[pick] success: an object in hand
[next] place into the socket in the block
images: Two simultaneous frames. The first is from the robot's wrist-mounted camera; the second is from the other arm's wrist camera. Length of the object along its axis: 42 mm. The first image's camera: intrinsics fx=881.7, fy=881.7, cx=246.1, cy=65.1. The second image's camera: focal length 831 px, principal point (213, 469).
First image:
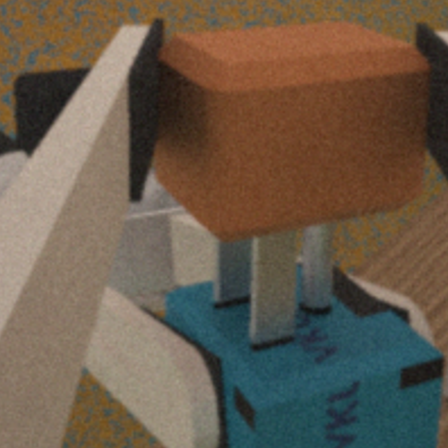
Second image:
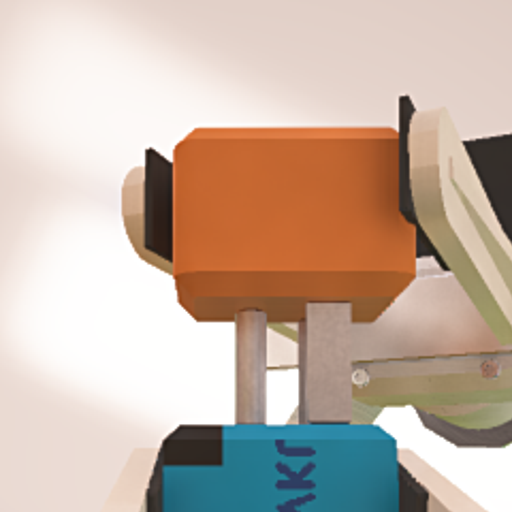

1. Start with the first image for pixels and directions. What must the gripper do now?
It's lined up and straight, so slide it straight in.
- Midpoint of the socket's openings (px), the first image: (282, 315)
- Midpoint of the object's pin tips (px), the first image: (282, 310)
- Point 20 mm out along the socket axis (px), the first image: (287, 192)
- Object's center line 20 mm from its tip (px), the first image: (287, 188)
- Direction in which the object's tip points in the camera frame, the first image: [-0.02, 0.97, 0.25]
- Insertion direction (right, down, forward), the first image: [-0.02, 0.97, 0.24]
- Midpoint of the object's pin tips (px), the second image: (289, 427)
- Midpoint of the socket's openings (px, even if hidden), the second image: (289, 432)
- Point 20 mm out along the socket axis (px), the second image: (288, 301)
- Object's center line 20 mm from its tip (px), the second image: (289, 297)
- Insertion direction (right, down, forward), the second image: [0.00, 1.00, -0.03]
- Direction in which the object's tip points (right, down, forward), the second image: [0.00, 1.00, -0.03]
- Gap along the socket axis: 0.8 mm
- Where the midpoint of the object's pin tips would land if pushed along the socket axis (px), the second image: (289, 432)
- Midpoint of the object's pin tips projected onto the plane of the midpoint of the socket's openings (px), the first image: (282, 315)
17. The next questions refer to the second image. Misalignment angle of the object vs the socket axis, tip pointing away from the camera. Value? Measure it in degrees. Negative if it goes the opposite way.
-0.2
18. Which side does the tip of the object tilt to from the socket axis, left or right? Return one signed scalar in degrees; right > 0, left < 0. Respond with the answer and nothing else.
0.0
